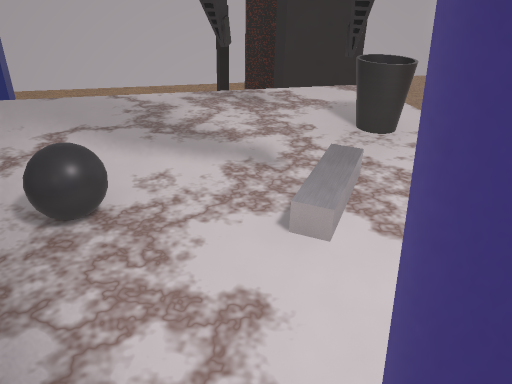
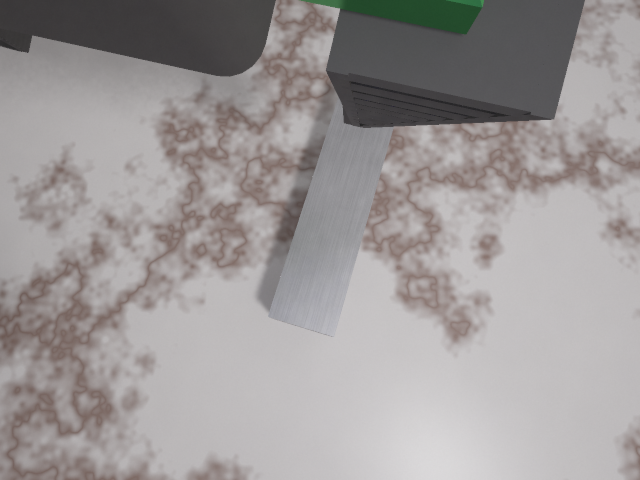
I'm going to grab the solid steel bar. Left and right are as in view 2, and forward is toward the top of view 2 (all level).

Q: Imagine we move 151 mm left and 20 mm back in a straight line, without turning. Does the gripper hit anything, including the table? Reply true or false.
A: false
